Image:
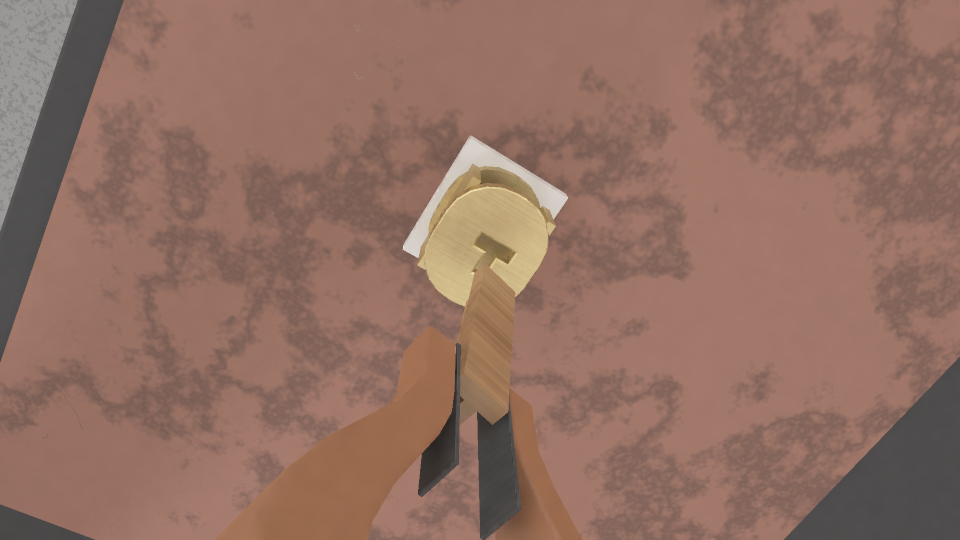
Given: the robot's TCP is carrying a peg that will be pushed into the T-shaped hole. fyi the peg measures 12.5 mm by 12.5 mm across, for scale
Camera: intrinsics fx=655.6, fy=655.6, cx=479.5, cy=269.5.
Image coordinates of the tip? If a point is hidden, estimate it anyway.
(485, 291)
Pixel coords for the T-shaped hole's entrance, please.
(488, 259)
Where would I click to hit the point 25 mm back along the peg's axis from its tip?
(479, 328)
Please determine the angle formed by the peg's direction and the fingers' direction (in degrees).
6
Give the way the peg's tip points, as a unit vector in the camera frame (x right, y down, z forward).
[0.07, -0.35, 0.93]
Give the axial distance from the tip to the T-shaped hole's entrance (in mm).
17.6
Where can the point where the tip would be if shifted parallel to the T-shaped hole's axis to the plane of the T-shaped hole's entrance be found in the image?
(483, 268)
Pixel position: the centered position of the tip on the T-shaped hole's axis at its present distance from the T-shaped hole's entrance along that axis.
(490, 281)
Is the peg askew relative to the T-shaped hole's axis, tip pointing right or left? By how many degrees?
5° right
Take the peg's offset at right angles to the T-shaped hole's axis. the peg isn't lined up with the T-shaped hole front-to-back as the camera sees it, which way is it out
back, away from the camera
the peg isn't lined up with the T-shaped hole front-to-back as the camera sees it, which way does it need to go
forward, toward the camera
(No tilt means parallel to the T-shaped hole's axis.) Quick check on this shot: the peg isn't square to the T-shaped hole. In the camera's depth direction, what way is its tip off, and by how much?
Away from the camera, 3°
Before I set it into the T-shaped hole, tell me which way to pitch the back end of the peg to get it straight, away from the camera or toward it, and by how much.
Away from the camera by 3°
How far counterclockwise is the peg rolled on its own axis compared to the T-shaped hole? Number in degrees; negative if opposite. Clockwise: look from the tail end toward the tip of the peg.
-13
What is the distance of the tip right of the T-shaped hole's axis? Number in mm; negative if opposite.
-1.6
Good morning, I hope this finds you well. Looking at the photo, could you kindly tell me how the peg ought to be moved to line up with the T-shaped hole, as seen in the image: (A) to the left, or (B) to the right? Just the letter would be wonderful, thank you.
B
